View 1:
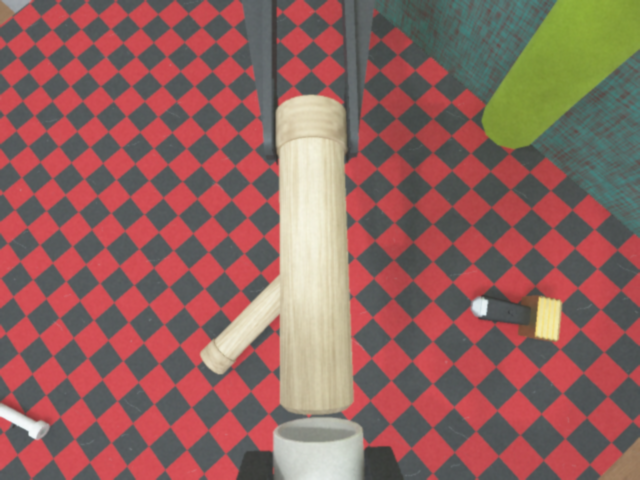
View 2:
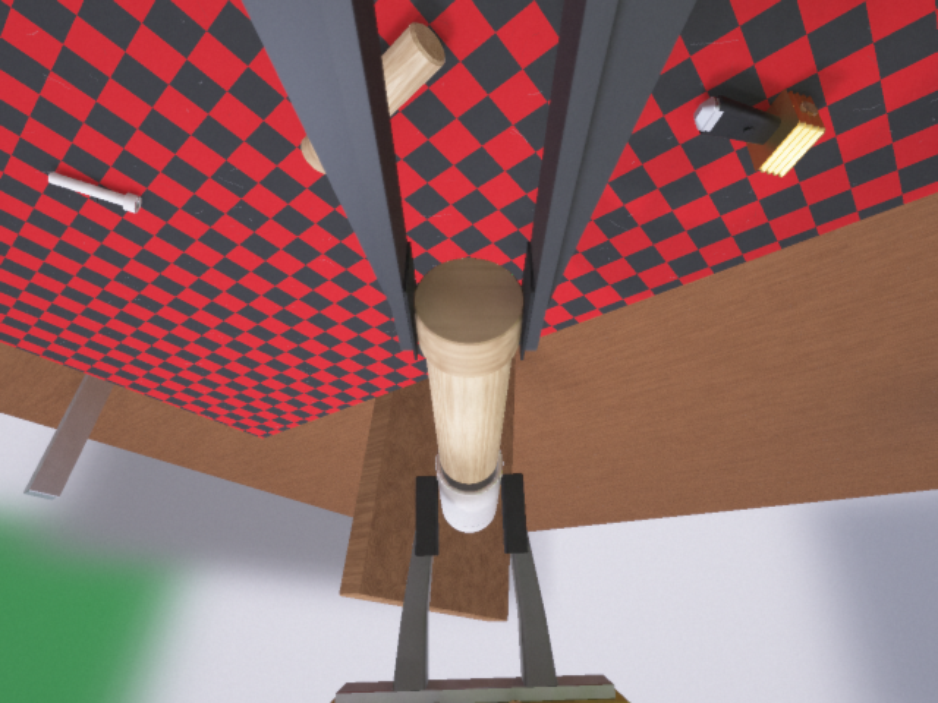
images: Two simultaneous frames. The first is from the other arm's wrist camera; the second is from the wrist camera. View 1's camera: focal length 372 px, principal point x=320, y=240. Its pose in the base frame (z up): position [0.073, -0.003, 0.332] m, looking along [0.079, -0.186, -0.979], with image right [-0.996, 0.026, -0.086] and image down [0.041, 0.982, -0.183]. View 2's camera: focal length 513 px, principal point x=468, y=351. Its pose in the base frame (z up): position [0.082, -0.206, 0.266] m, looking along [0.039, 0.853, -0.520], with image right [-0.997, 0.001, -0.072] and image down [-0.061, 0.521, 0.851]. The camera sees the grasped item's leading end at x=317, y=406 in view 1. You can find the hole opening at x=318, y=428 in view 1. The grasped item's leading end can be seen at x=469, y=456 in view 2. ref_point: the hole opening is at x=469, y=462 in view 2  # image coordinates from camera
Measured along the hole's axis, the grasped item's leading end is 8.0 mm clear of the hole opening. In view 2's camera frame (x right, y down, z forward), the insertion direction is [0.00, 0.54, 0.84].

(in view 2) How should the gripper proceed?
It's lined up and straight, so slide it straight in.
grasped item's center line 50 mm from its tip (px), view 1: x=314, y=277
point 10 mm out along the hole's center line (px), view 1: x=317, y=400
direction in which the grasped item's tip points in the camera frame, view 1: [0.02, 0.98, -0.20]
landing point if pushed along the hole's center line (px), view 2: x=469, y=462
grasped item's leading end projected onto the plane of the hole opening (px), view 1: x=317, y=428
